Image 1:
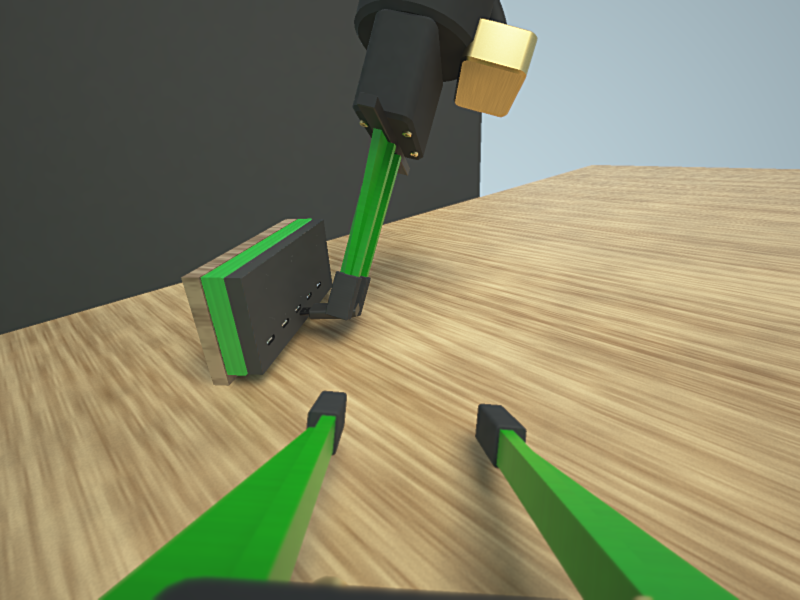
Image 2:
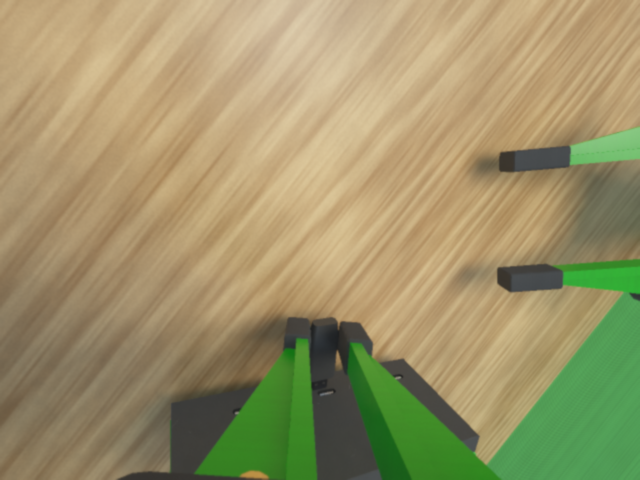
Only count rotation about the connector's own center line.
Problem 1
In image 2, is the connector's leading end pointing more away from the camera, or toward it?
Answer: Away

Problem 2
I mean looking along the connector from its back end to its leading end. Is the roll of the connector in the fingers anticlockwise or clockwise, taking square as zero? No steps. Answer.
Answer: Anticlockwise

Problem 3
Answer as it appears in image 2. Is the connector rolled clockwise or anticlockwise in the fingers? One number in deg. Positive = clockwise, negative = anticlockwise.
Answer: -21

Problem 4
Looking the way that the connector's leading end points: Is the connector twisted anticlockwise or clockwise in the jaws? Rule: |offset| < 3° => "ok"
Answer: Anticlockwise
